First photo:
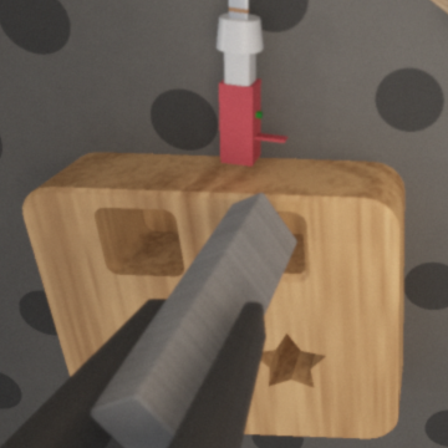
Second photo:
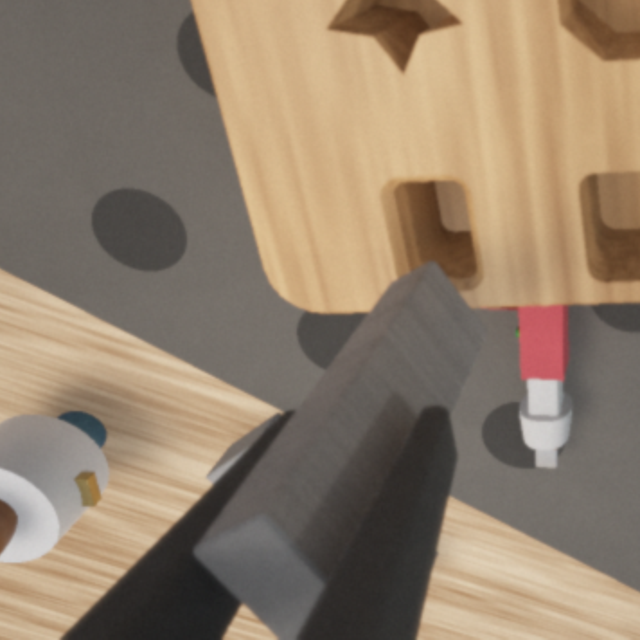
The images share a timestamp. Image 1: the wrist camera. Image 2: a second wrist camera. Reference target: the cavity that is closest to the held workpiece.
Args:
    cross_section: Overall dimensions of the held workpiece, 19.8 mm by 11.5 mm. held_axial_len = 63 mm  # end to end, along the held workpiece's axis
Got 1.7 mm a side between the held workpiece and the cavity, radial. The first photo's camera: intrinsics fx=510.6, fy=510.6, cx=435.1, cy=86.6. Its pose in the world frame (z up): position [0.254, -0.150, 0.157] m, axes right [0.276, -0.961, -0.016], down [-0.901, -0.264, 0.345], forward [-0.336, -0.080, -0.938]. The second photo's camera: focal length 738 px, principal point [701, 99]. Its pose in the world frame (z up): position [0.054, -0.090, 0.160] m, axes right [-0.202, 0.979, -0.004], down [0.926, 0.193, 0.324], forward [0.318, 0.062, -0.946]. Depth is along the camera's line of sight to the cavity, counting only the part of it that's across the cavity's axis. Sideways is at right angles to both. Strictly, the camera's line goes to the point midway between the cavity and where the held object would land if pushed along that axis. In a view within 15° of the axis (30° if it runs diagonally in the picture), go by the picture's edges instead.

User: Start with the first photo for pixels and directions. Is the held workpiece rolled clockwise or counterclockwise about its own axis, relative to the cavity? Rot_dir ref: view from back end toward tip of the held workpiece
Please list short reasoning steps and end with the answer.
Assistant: Across its tip, its midline runs from [247, 198] to [282, 247]
Matched to the cavity, that would run from [261, 196] to [268, 249]
So it's rolled about 27° counterclockwise
So: Counterclockwise

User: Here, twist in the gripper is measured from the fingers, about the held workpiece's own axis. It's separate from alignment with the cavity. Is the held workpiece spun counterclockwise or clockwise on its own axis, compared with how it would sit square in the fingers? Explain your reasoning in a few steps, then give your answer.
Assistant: Across its tip, its midline runs from [247, 198] to [282, 247]
Square in the fingers, that would run from [261, 196] to [268, 249]
So it's rolled about 27° counterclockwise
So: Counterclockwise

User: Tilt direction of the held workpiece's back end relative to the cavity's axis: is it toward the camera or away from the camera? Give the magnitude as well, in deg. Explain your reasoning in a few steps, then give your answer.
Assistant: Tip at [265, 223]
50 mm back along its center line: [180, 376]
If it were straight, that would be at [184, 369]
The difference has a component of 8.2 px away from the camera
At about 3.54 px/mm, that's 8.2 / 3.54 = 2.3 mm
Its back end leans asin(2.3 / 50) = 3° that way, so its tip points toward the camera
So: 3° away

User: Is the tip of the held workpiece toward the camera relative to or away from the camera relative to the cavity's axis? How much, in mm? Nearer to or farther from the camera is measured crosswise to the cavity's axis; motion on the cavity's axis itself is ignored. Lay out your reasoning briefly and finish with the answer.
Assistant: The first photo: tip at [265, 223], cavity at [279, 248]
The second photo: tip at [439, 307], cavity at [433, 235]
Let g be the gap along the axis, d the offset away from the first photo's camera, and s the offset to the right in the first photo
s ≈ -7.1 mm
In the first photo it looks -4.8 mm out along the axis: 0.66 g + 0.75 d + 0.02 s = -4.8
In the second photo it looks 11.3 mm out along the axis: 0.57 g - 0.8 d + 0.18 s = 11.3
Solving: g = 6.0 mm, d = -11.5 mm
So: 11.5 mm toward
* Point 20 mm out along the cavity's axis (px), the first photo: [257, 293]
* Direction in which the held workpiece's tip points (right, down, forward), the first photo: [0.04, -0.38, 0.92]
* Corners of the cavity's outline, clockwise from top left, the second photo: [387, 186], [460, 183], [476, 282], [407, 285]
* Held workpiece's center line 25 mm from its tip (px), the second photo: [393, 388]
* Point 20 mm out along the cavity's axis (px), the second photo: [394, 290]
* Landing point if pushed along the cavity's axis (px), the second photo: [449, 291]
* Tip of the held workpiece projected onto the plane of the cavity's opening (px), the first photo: [271, 211]

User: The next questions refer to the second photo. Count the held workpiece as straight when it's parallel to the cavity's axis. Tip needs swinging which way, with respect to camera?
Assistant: Toward the camera.

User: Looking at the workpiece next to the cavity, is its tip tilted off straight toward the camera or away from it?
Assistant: Its tip is tilted off away from the camera.
